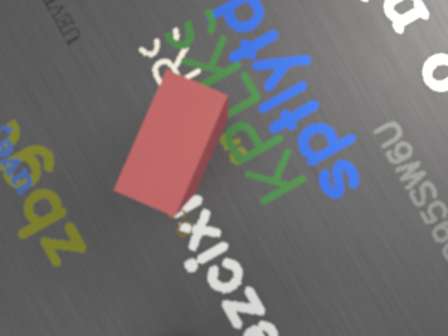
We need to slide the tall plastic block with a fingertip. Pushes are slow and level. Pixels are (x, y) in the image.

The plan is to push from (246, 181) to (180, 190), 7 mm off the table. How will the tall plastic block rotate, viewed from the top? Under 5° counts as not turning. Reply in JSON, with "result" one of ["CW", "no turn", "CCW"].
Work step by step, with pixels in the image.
In the image, it goes mostly left.
The center of mass is at (182, 145). Projected to the push's height, it's at (189, 146).
The push's line passes below the center of mass.
Pushing left, below the center of mass, turns it clockwise.
Answer: {"result": "CW"}
